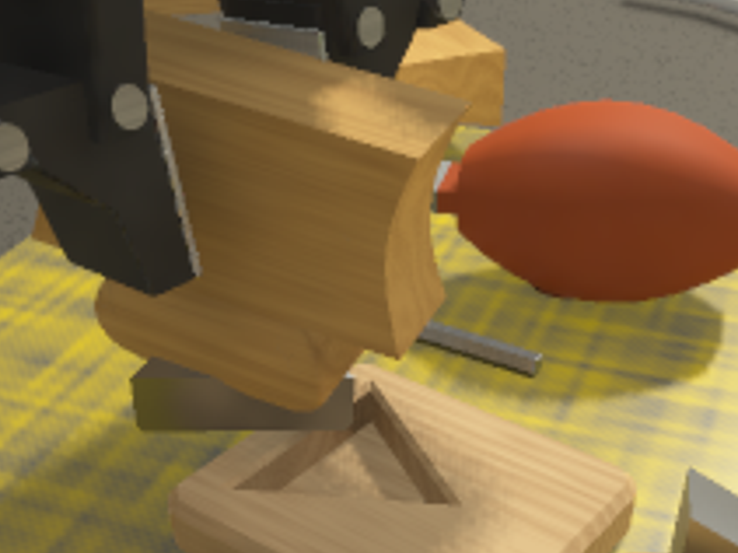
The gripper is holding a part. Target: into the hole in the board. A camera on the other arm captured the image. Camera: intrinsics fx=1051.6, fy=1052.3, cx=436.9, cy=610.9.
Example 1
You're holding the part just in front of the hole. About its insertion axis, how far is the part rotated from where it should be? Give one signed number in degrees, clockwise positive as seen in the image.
-15°
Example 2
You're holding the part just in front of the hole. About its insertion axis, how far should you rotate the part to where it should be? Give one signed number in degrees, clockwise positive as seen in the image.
+15°
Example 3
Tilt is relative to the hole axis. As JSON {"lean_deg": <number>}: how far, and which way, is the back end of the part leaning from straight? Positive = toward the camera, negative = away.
{"lean_deg": 5}
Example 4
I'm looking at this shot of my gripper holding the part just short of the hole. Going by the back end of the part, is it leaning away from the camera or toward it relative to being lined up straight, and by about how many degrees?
Toward the camera, 5°
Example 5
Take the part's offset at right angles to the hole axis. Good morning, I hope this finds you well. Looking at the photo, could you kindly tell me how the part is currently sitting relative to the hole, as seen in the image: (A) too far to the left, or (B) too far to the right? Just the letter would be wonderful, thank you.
A
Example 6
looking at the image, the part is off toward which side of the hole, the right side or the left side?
the left side
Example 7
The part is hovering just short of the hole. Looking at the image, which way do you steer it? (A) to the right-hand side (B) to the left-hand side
A
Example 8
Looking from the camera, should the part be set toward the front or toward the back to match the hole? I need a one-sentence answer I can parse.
It should be set toward the front.
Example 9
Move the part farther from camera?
No
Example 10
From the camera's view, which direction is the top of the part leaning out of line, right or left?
Right
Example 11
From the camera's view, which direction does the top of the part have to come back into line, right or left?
Left
